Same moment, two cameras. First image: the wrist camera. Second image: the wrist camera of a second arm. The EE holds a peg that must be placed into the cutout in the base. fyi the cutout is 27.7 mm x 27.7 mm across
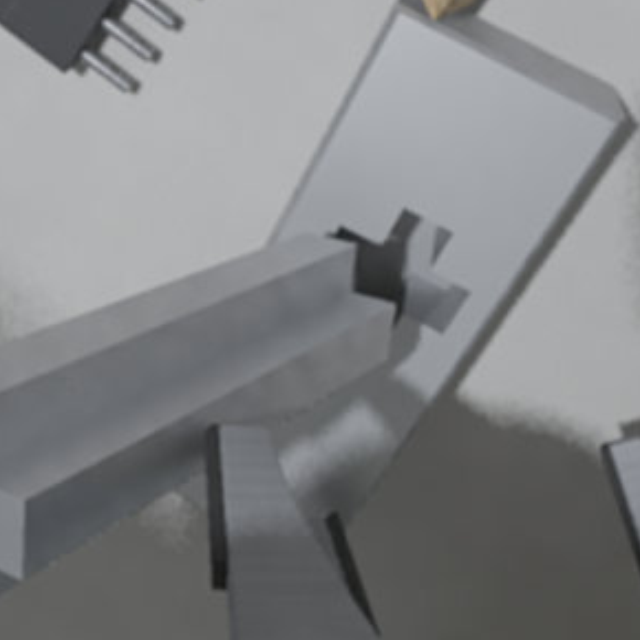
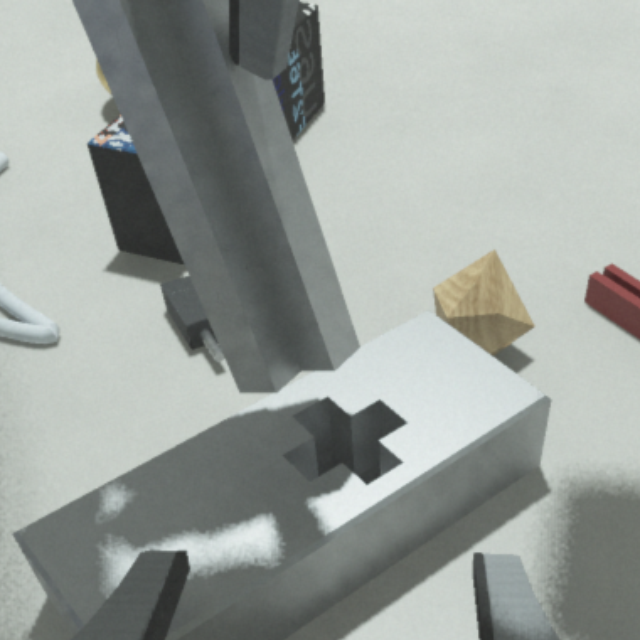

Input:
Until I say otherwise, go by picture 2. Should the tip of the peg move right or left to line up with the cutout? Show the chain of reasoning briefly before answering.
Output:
Leading end at [295, 360], cutout at [346, 438]
Gap along the axis ≈ 18.4 mm
Pushed straight in, it lands at [303, 422]
Its miss has a component of 40.7 px left
Scale that way ≈ 4.46 px/mm
Offset = 40.7 / 4.46 = 9.1 mm
Final answer: right

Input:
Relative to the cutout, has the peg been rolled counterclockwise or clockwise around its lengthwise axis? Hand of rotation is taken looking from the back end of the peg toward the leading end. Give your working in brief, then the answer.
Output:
Across its leading end, its midline runs from [248, 360] to [348, 359]
Matched to the cutout, that would run from [265, 349] to [330, 372]
So it's rolled about 23° counterclockwise
Final answer: counterclockwise

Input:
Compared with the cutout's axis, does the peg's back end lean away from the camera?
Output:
yes

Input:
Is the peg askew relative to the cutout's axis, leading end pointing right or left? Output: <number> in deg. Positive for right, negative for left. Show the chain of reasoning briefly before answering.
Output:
Leading end at [295, 360]
50 mm back along its center line: [202, 112]
If it were straight, that would be at [266, 129]
The difference has a component of 67.1 px left
At about 5.83 px/mm, that's 67.1 / 5.83 = 11.5 mm
Its back end leans asin(11.5 / 50) = 13° that way, so its leading end points right
Final answer: 13

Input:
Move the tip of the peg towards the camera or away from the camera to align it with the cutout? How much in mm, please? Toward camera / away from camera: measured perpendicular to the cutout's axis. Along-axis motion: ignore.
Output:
towards, 6.5 mm

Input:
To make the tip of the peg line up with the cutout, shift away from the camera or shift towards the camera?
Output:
towards

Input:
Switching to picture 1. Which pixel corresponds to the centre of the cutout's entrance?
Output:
[392, 280]

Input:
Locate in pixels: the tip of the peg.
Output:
[320, 312]

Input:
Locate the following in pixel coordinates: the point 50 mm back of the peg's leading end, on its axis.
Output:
[159, 390]

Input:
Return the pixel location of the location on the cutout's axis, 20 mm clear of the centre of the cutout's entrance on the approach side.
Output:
[383, 324]

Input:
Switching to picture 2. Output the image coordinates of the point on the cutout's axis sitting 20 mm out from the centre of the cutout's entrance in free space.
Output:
[341, 370]

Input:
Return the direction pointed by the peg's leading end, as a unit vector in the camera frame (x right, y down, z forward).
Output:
[0.27, 0.80, 0.53]

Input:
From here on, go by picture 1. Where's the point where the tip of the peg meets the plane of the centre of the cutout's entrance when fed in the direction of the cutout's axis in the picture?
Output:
[333, 272]
